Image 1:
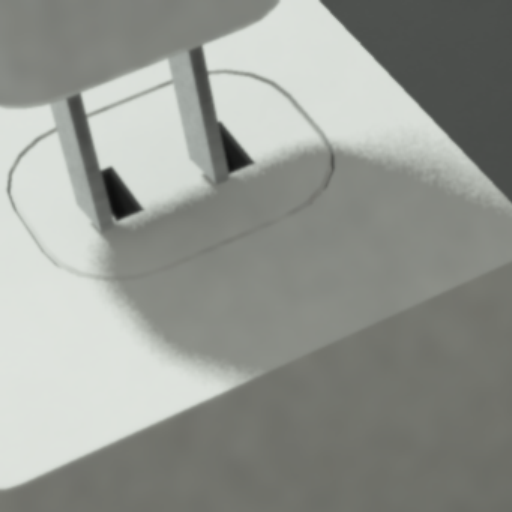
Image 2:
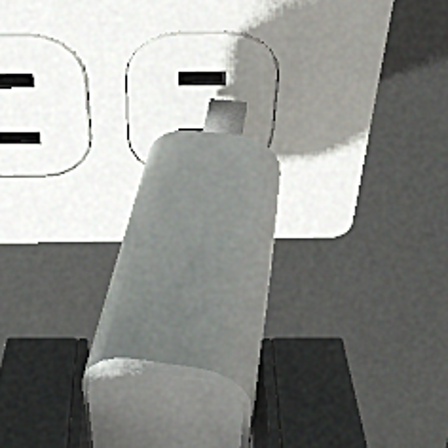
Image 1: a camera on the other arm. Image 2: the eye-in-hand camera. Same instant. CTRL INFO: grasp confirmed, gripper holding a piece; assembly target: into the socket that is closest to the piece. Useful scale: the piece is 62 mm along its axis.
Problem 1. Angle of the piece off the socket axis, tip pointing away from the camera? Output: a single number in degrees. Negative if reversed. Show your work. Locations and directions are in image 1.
If it were straight, the piece would be seen about 48° from end-on
It's seen about 59° from end-on
Its back end leans 59 - 48 = 11° away from the camera, so its tip points towards the camera
Answer: -11
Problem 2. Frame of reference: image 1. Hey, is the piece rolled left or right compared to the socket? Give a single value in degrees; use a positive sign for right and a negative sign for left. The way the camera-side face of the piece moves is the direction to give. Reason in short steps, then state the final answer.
Across its tip, its midline runs from (89, 221) to (216, 169)
Matched to the socket, that would run from (89, 221) to (216, 169)
So it's rolled about 0°
Answer: 0
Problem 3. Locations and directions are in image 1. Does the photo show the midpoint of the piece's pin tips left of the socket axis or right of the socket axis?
Left
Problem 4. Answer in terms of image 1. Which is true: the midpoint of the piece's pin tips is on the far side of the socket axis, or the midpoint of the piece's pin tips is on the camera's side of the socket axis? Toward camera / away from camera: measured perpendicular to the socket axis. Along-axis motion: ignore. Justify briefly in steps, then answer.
Image 1: tip at (153, 195), socket at (169, 170)
Image 2: tip at (227, 130), socket at (201, 107)
Let g be the gap along the axis, d the offset away from image 1's camera, and s the offset to the right in image 1
s ≈ -2.0 mm
In image 1 it looks -2.2 mm out along the axis: 0.75 g + 0.66 d = -2.2
In image 2 it looks 4.2 mm across the axis (right is positive): -0.91 d + 0.41 s = 4.2
Solving: g = 1.9 mm, d = -5.5 mm
Answer: Camera's side
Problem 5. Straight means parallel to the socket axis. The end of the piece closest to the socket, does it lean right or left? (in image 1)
It leans right.
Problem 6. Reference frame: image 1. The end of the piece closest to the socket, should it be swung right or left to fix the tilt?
It should be swung left.
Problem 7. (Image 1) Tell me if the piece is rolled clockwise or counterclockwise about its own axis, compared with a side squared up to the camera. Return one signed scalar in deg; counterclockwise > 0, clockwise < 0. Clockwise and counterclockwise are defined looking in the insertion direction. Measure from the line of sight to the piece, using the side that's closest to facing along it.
+17
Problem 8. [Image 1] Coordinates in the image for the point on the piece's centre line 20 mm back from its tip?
(110, 13)
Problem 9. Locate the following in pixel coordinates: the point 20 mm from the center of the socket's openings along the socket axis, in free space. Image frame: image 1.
(143, 10)
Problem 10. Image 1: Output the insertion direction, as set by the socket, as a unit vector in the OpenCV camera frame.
[0.09, 0.63, 0.77]
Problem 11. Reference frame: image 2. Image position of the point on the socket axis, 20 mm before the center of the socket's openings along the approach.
(207, 188)
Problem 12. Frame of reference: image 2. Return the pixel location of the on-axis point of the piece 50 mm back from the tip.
(180, 367)
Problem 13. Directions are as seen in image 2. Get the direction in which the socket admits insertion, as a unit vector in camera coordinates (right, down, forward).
[-0.03, -0.65, 0.76]
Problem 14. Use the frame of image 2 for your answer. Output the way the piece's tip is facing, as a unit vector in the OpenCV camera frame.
[0.17, -0.63, 0.76]
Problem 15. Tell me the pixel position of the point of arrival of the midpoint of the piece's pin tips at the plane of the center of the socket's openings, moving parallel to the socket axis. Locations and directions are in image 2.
(226, 123)
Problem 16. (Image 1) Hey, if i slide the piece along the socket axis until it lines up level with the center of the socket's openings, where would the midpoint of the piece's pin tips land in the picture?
(156, 209)
